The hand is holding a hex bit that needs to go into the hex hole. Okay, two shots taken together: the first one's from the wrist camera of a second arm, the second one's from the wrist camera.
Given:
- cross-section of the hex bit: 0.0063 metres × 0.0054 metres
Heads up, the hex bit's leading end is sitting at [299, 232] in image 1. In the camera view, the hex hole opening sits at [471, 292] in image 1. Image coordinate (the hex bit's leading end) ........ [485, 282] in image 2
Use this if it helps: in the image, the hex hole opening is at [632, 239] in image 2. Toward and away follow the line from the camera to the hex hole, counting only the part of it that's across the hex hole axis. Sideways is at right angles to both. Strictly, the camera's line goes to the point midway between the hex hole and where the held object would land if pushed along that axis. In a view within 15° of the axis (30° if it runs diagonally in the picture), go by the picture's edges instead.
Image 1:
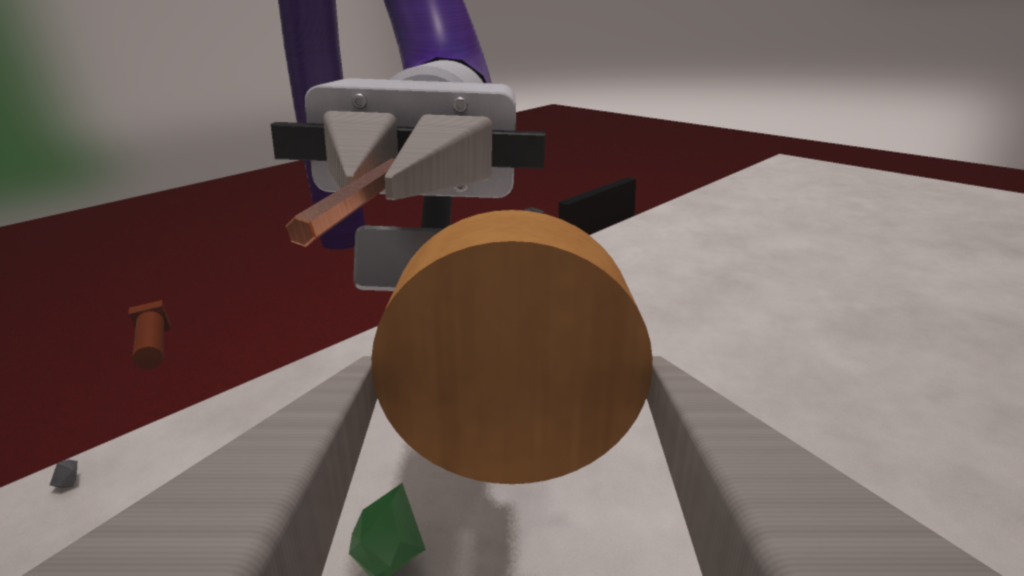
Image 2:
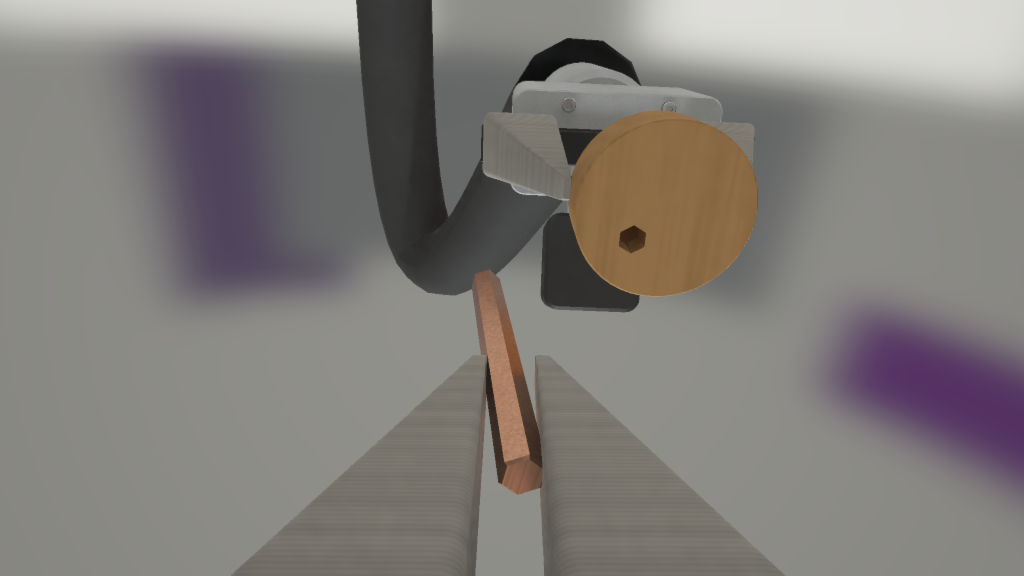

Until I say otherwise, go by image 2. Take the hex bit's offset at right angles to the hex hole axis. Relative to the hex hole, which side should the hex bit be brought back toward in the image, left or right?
Right
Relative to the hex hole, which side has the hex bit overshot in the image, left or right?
Left
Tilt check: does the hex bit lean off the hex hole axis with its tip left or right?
Left
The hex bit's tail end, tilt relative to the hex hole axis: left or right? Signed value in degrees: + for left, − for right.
-7
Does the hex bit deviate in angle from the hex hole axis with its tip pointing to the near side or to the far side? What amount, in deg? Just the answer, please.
2 degrees to the near side
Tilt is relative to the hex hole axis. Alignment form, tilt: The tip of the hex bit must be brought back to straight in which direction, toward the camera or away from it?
The tip must be brought back 2° away from the camera.
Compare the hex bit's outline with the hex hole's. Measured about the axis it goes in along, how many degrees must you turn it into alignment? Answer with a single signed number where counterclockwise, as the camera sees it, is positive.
+12 degrees
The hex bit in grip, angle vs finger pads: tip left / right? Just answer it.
Left
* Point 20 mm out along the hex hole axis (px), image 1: [478, 252]
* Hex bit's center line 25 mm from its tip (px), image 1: [349, 199]
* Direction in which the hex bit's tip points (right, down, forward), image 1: [-0.12, 0.39, -0.91]
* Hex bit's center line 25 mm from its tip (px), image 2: [496, 337]
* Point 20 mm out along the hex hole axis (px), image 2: [651, 271]
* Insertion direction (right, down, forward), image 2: [0.00, -0.40, 0.92]
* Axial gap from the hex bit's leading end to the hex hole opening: 14.8 mm
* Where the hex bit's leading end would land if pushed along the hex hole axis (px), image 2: [488, 258]
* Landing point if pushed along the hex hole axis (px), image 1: [270, 258]
